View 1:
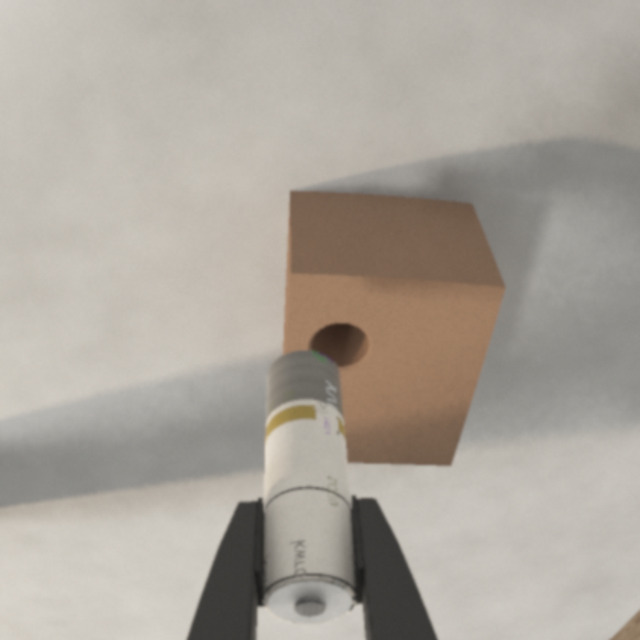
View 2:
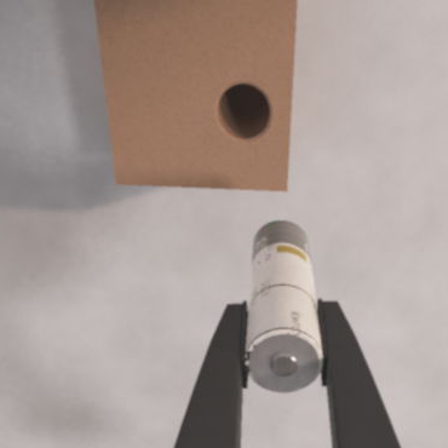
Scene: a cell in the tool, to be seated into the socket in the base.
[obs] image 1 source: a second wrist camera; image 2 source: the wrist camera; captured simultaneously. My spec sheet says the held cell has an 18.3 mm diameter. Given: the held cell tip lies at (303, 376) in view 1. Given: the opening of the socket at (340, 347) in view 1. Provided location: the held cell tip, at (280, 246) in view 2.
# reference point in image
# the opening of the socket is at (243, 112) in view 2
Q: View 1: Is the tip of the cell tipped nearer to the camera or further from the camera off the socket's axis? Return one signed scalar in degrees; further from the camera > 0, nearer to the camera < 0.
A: 0
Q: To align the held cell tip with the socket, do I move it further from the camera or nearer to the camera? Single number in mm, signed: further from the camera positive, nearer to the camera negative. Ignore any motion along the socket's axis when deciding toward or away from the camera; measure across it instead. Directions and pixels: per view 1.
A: 31.4
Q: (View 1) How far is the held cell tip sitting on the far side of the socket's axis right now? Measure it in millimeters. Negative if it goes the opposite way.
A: -31.4
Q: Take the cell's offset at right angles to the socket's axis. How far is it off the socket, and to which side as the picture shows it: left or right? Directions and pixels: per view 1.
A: 10.8 mm to the left
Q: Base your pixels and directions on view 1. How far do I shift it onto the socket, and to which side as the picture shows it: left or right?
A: 10.8 mm to the right
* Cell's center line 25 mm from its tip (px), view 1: (305, 450)
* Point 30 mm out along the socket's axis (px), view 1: (345, 411)
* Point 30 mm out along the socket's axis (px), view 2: (239, 134)
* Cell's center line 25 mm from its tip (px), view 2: (281, 282)
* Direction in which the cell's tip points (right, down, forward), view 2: [-0.01, -0.57, 0.82]
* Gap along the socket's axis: 48.2 mm
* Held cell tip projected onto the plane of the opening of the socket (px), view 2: (279, 194)
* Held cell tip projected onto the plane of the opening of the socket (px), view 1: (300, 270)
